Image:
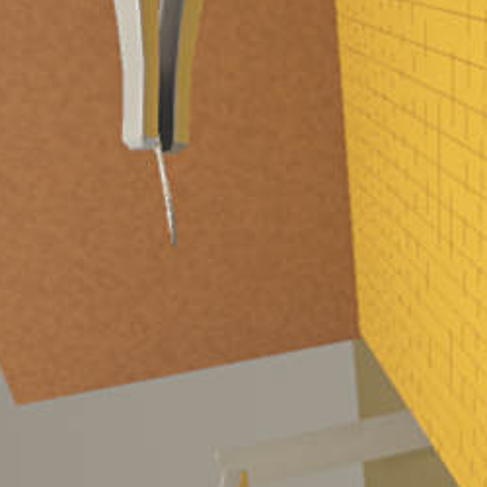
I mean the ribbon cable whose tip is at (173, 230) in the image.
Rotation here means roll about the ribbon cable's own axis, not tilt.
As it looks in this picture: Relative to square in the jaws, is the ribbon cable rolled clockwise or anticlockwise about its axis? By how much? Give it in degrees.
20° anticlockwise
